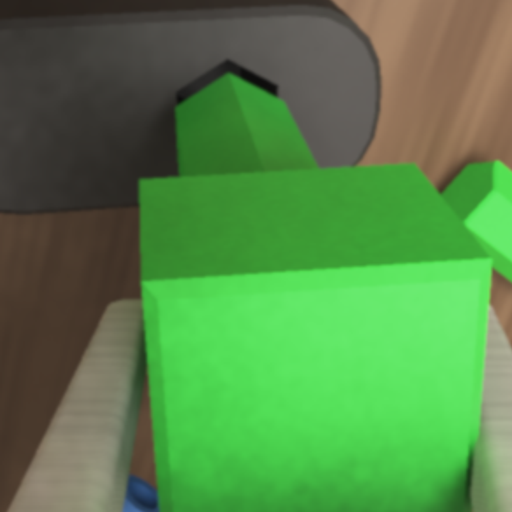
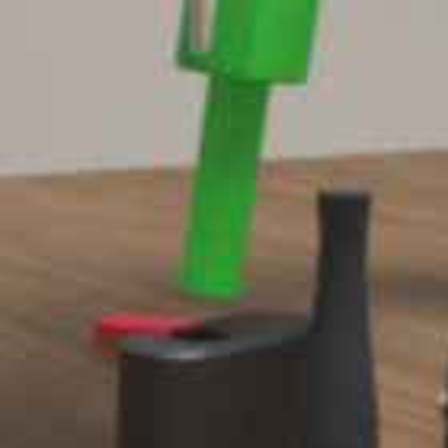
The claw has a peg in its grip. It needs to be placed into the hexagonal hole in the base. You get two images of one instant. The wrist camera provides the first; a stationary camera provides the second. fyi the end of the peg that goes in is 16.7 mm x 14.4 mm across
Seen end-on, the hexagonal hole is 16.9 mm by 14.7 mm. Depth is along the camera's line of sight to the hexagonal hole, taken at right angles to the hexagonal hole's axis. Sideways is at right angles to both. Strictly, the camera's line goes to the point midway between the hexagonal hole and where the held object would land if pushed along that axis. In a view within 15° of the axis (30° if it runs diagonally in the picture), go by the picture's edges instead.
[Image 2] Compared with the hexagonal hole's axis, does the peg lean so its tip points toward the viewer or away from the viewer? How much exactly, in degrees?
Toward, 1°
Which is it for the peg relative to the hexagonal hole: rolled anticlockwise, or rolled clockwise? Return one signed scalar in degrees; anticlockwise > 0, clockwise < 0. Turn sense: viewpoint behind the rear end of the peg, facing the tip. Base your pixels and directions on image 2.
+1
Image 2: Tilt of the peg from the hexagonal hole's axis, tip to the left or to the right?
Left
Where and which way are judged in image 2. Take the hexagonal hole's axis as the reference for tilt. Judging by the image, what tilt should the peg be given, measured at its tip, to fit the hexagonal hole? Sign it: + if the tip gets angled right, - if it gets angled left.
7°
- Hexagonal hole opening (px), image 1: (227, 117)
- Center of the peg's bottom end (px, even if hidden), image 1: (230, 134)
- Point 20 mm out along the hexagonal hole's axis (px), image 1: (253, 168)
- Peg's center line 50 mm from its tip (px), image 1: (273, 274)
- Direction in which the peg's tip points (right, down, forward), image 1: [-0.07, -0.44, 0.89]
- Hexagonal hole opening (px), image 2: (199, 336)
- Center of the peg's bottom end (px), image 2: (208, 293)
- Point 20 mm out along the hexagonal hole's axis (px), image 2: (201, 257)
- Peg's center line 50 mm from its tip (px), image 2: (238, 94)
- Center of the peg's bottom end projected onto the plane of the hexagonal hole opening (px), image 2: (207, 336)
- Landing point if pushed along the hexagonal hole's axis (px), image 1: (217, 107)
